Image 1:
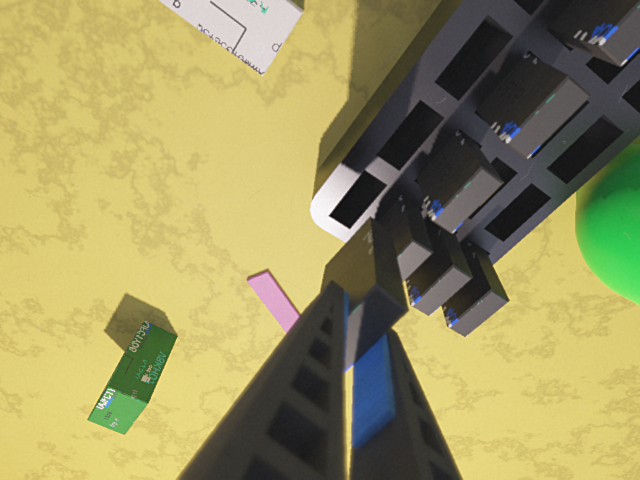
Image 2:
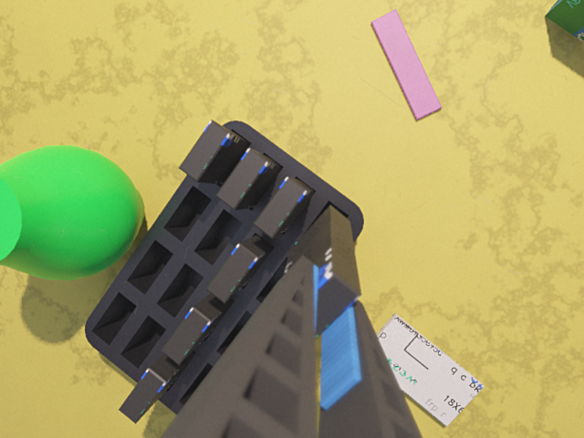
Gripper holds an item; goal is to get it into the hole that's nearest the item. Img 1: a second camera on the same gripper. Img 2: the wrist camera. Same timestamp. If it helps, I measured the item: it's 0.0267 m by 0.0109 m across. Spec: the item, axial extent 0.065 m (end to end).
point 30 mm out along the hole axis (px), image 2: (319, 235)
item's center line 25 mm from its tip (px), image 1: (357, 273)
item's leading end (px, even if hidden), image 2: (319, 235)
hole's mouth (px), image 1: (356, 201)
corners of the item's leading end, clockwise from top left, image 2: (330, 206), (347, 220), (308, 261), (292, 248)
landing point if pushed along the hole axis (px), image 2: (323, 228)
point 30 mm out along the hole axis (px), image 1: (358, 235)
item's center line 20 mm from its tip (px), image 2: (318, 253)
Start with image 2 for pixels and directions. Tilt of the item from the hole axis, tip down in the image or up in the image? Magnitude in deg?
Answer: 15° up
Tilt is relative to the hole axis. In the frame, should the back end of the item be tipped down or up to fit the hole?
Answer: up
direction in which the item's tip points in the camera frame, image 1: [0.09, -0.31, 0.95]
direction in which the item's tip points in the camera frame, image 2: [0.09, -0.31, 0.95]
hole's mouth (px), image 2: (322, 230)
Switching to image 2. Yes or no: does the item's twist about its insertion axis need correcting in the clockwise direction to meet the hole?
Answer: No
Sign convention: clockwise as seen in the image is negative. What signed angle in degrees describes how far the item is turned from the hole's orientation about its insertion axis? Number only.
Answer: -5
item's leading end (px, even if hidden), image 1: (357, 249)
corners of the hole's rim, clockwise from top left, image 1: (364, 169), (387, 185), (349, 229), (327, 216)
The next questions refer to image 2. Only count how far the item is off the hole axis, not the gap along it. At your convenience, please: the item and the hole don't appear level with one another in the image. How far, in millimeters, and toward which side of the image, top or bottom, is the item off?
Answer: Toward the top, 1.0 mm
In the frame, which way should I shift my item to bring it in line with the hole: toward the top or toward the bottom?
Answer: bottom
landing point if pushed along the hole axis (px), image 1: (355, 202)
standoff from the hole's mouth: 38.5 mm
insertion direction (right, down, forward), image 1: [0.04, -0.54, 0.84]
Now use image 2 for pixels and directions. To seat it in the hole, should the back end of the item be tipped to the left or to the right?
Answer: left
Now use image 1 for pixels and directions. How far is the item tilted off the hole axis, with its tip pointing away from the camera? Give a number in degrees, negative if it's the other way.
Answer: 15
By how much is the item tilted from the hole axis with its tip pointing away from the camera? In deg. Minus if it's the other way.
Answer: 15
